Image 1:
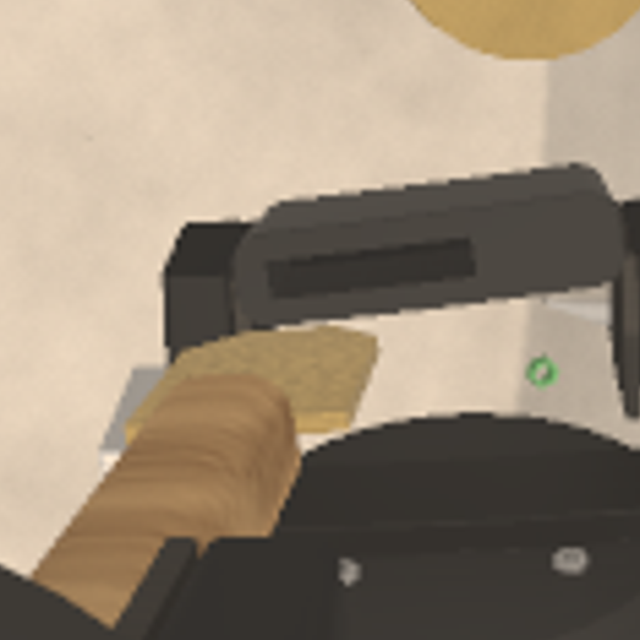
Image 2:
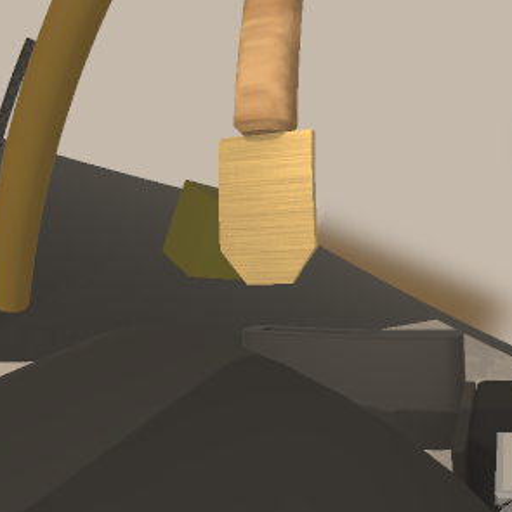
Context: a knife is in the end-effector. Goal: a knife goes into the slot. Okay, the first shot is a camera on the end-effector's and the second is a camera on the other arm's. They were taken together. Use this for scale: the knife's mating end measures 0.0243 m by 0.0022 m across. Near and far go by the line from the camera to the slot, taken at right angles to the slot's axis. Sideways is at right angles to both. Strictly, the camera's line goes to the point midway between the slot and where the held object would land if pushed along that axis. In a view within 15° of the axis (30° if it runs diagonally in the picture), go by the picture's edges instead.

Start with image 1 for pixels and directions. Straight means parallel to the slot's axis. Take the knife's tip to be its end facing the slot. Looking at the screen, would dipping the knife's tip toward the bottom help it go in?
Yes

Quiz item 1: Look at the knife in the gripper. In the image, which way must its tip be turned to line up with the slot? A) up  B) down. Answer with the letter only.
B

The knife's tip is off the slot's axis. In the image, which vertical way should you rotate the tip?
Down

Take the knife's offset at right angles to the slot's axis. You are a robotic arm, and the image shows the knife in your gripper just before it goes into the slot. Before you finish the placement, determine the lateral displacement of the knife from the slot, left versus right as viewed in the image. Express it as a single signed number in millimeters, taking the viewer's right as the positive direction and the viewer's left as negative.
-9.2 mm

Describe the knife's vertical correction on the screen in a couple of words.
Move it up

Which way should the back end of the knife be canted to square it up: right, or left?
It should be canted right.

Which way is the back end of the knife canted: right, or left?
It's canted left.

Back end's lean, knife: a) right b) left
b
